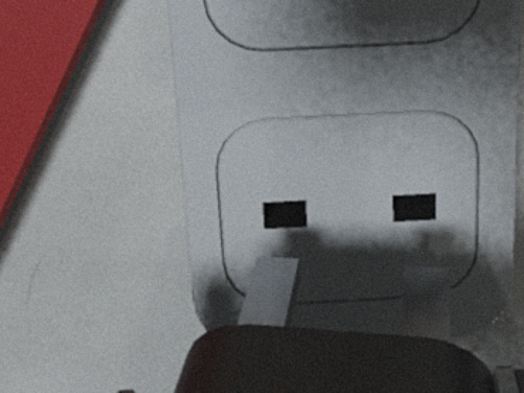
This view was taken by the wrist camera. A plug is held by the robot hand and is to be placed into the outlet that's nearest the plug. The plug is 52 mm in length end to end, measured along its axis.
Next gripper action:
Swing the plug's tail end 11° right and 9° toward the camera, pivoting on its tip. Shift the plug 0.9 mm right. Then slide it straight in.
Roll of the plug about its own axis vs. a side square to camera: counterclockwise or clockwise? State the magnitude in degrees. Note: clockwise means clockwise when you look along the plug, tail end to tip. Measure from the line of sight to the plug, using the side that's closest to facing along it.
Counterclockwise, 7°
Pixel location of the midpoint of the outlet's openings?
(349, 211)
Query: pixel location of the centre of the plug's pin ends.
(351, 269)
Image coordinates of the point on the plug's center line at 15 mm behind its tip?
(341, 355)
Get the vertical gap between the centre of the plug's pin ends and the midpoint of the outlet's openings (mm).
15.8 mm
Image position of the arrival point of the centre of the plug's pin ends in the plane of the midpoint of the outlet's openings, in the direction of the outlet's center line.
(344, 212)
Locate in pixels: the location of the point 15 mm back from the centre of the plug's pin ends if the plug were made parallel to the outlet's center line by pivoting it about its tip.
(361, 340)
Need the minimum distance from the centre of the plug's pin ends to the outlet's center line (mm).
1.0 mm
